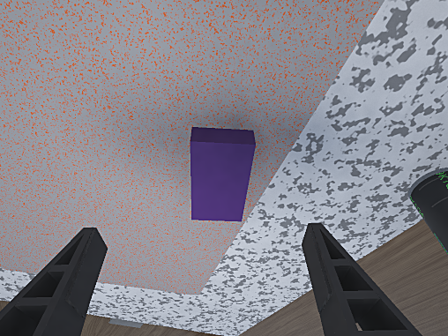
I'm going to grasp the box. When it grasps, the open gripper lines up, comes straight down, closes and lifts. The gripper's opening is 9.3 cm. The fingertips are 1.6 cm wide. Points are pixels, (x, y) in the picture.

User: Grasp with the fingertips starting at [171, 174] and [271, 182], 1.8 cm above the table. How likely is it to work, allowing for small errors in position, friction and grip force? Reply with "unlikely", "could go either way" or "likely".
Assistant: likely
